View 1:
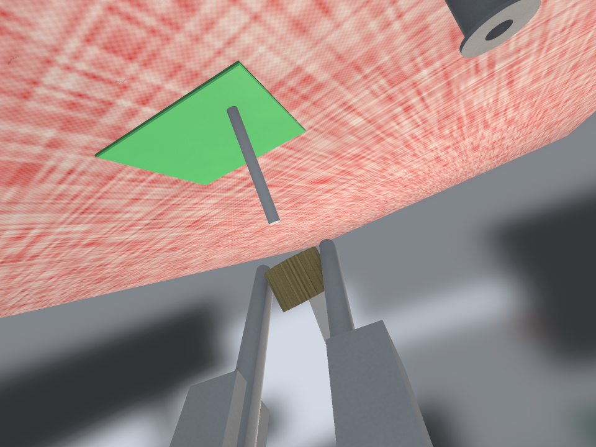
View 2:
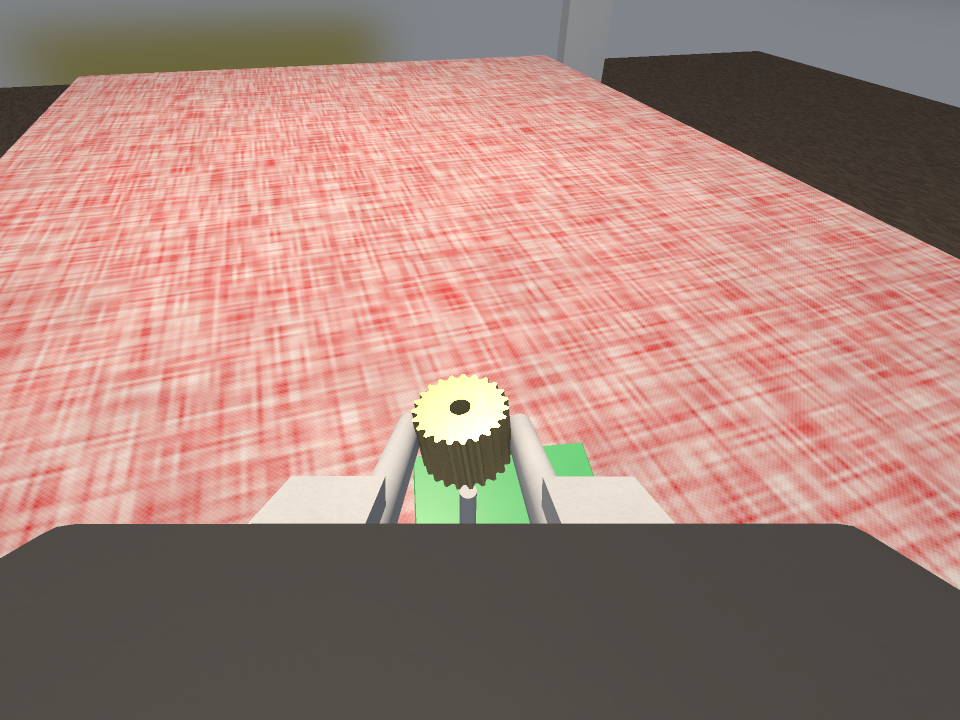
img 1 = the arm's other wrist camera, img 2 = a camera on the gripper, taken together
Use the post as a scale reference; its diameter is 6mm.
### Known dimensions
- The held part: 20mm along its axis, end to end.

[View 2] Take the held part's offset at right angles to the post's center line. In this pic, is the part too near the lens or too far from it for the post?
Too far

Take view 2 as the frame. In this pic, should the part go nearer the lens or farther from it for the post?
Nearer

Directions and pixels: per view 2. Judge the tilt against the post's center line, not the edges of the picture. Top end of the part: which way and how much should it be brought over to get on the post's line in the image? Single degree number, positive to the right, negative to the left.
6.9°

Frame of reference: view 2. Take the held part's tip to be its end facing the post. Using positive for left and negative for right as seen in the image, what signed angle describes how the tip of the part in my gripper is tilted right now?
-6.9°

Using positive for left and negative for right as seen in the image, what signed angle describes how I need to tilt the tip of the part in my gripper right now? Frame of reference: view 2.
6.9°
